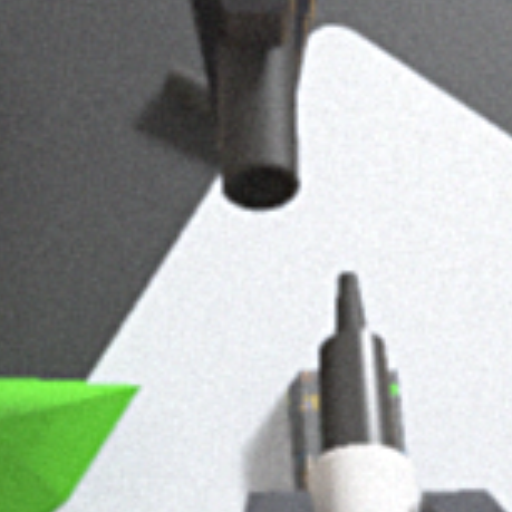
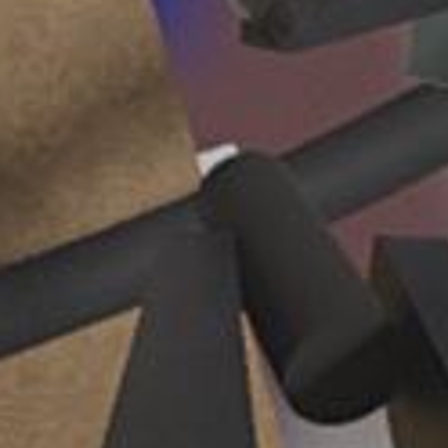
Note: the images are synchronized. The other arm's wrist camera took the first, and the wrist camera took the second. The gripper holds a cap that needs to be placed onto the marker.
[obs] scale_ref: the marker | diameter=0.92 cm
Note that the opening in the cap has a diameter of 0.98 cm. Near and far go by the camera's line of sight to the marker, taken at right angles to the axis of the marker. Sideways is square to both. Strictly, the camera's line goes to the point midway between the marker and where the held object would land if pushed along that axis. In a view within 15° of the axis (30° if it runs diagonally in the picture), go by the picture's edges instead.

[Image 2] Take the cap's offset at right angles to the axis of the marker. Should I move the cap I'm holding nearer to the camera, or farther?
I should move it nearer.
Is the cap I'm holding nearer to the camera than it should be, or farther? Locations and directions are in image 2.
It's farther than it should be.
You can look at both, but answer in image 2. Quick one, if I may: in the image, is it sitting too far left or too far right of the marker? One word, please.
left
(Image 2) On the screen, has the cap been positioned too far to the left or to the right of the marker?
It has been positioned too far to the left.
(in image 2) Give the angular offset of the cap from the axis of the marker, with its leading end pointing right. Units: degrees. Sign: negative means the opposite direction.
-8
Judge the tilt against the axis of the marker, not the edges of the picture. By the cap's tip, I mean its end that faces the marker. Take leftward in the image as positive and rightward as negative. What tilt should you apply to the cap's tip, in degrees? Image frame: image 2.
-8°
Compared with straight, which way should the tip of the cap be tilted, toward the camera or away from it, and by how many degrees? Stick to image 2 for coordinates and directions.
Away from the camera, 4°
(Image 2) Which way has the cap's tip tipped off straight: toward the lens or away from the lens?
Toward the lens, by 4°.
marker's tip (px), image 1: x=347, y=277
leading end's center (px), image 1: x=260, y=189
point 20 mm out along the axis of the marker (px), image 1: x=339, y=157
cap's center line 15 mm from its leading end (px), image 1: x=258, y=101
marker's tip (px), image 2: x=295, y=41
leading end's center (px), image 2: x=244, y=196
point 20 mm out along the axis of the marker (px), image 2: x=324, y=97
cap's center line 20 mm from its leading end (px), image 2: x=298, y=289
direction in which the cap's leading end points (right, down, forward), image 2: [-0.22, -0.52, 0.82]
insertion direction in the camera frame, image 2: [-0.07, -0.52, 0.85]
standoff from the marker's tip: 23 mm
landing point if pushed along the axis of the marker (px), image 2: x=223, y=118
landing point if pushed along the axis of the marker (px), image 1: x=262, y=321
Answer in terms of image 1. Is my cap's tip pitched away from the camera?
Yes.
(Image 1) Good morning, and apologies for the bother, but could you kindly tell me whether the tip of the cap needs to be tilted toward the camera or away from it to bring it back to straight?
Toward
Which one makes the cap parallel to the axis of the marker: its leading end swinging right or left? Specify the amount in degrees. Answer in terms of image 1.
0 degrees
